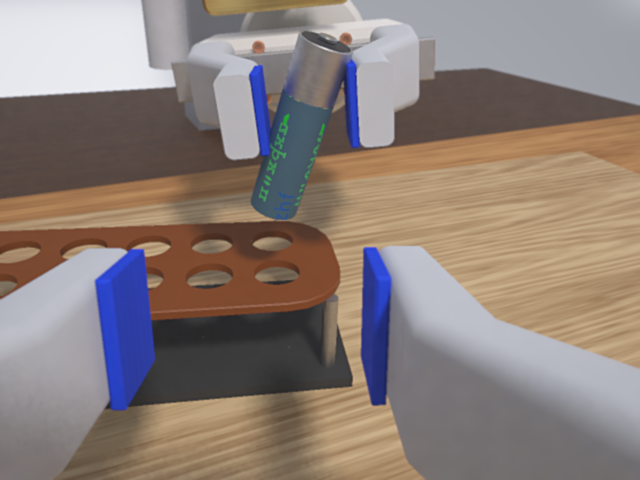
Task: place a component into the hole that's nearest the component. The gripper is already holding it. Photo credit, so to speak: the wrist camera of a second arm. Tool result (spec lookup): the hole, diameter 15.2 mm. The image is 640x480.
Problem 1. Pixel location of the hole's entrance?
(276, 272)
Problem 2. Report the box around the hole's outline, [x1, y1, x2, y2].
[253, 260, 299, 284]
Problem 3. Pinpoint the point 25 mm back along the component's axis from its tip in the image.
(297, 132)
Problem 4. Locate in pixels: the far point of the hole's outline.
(276, 260)
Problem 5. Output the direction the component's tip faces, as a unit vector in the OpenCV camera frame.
[-0.31, 0.79, 0.53]
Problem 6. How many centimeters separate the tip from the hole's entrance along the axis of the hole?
2.51 cm
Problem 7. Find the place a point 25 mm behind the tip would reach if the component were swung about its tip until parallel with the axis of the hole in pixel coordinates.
(272, 125)
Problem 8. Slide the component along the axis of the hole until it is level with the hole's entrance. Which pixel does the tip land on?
(274, 277)
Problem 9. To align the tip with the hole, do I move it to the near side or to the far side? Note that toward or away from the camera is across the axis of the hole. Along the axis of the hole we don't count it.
far side
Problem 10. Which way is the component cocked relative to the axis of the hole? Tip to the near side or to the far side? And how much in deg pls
7° to the far side
